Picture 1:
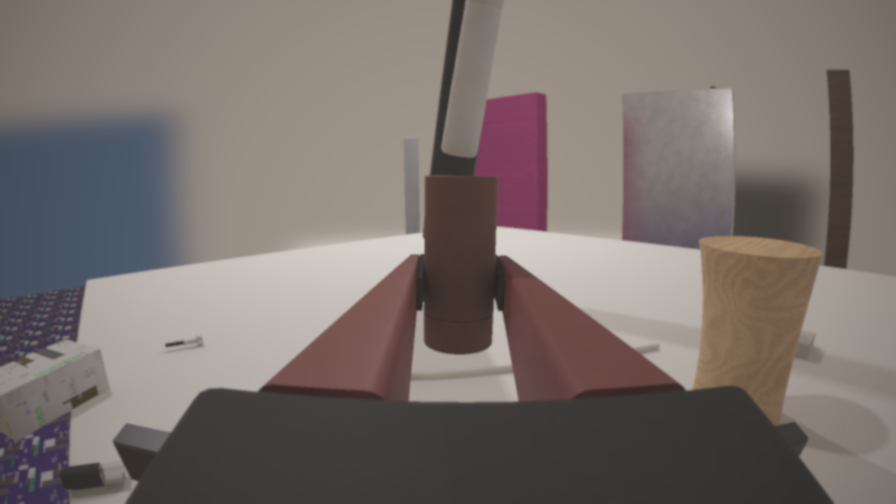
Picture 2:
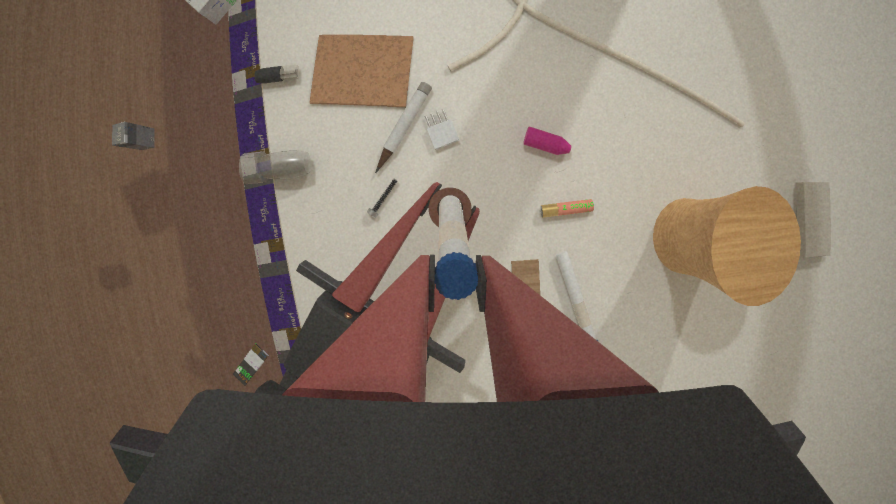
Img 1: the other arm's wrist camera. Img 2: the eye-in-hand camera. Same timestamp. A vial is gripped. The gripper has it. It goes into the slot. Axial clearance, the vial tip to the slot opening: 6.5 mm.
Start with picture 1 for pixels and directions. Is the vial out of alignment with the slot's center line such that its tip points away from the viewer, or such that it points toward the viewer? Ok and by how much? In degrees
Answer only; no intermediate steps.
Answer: Away, 11°
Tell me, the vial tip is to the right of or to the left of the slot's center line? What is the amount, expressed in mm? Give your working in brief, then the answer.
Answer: Tip at [458, 153], slot at [461, 175]
Gap along the axis ≈ 6.5 mm
Pushed straight in, it lands at [458, 175]
Its miss has a component of 3.1 px to the left
Scale that way ≈ 3.41 px/mm
Offset = 3.1 / 3.41 = 0.9 mm
Final answer: Left, 0.9 mm
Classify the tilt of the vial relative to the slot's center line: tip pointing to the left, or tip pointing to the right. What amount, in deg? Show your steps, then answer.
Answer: Tip at [458, 153]
30 mm back along its center line: [475, 53]
If it were straight, that would be at [460, 55]
The difference has a component of 15.4 px to the right
At about 3.43 px/mm, that's 15.4 / 3.43 = 4.5 mm
Its rear end leans asin(4.5 / 30) = 9° that way, so its tip points to the left
Final answer: Left, 9°
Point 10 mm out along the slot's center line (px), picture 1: [461, 141]
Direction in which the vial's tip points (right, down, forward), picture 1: [-0.16, 0.92, 0.35]
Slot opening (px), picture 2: [450, 209]
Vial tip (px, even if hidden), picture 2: [450, 205]
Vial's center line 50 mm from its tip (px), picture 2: [453, 238]
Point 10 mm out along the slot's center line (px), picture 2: [450, 209]
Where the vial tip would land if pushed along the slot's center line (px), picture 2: [450, 205]
